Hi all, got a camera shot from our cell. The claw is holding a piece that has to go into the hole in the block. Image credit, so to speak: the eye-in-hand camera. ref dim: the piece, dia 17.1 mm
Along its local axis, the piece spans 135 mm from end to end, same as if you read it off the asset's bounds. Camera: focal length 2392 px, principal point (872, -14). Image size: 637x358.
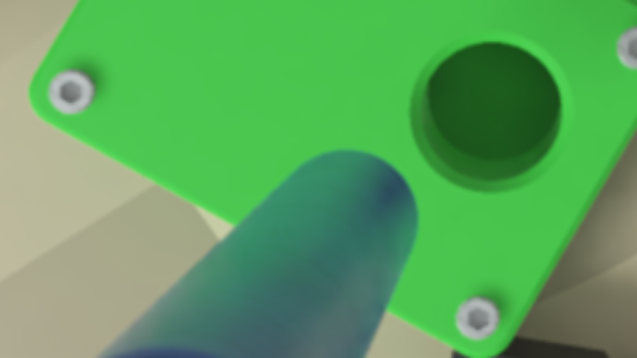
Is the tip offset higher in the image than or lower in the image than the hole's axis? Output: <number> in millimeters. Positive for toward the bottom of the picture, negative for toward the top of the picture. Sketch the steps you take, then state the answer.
Tip at (345, 221), hole at (491, 112)
Gap along the axis ≈ 34.8 mm
Pushed straight in, it lands at (366, 180)
Its miss has a component of 65.6 px toward the bottom of the picture
Scale that way ≈ 7.47 px/mm
Offset = 65.6 / 7.47 = 8.8 mm
=> 8.8
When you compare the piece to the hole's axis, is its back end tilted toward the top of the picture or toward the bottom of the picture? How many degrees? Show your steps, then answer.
Tip at (345, 221)
50 mm back along its center line: (302, 283)
If it were straight, that would be at (305, 300)
The difference has a component of 17.5 px toward the top of the picture
At about 10.15 px/mm, that's 17.5 / 10.15 = 1.7 mm
Its back end leans asin(1.7 / 50) = 2° that way, so its tip points toward the bottom of the picture
=> 2 degrees up
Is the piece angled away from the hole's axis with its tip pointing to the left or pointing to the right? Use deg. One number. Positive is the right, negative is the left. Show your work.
Tip at (345, 221)
50 mm back along its center line: (302, 283)
If it were straight, that would be at (305, 300)
The difference has a component of 2.7 px to the left
At about 10.48 px/mm, that's 2.7 / 10.48 = 0.3 mm
Its back end leans asin(0.3 / 50) = 0° that way
=> 0
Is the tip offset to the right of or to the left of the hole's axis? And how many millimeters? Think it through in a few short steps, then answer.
Tip at (345, 221), hole at (491, 112)
Gap along the axis ≈ 34.8 mm
Pushed straight in, it lands at (366, 180)
Its miss has a component of 125.9 px to the left
Scale that way ≈ 7.63 px/mm
Offset = 125.9 / 7.63 = 16.5 mm
=> 16.5 mm left
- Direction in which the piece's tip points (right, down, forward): [-0.13, -0.02, 0.99]
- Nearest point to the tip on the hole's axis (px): (486, 144)
